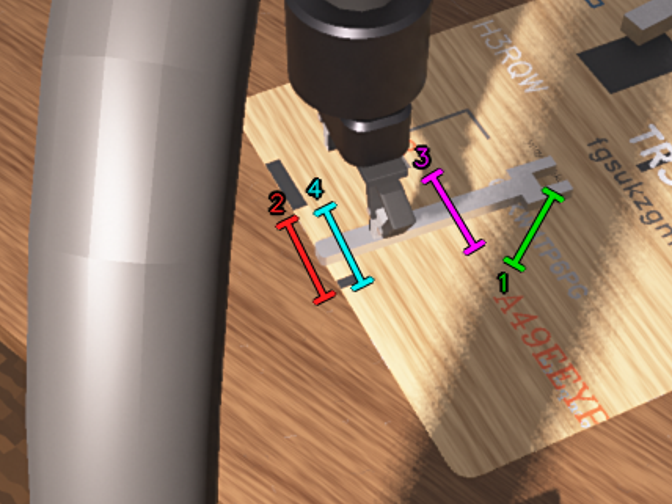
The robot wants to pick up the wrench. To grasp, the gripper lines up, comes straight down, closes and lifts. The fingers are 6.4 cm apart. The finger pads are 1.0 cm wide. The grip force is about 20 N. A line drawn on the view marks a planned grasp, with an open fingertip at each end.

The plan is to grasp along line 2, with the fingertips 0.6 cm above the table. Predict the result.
The fingers miss it, and close on air.
